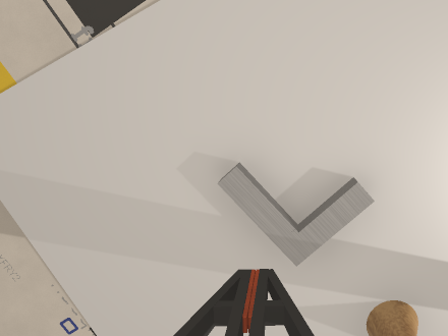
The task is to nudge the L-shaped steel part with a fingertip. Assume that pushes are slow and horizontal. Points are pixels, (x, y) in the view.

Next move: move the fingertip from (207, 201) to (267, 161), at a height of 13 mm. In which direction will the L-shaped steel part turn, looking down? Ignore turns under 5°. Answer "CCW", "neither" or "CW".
CW

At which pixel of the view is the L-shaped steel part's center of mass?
(294, 213)

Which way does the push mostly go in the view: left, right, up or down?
right
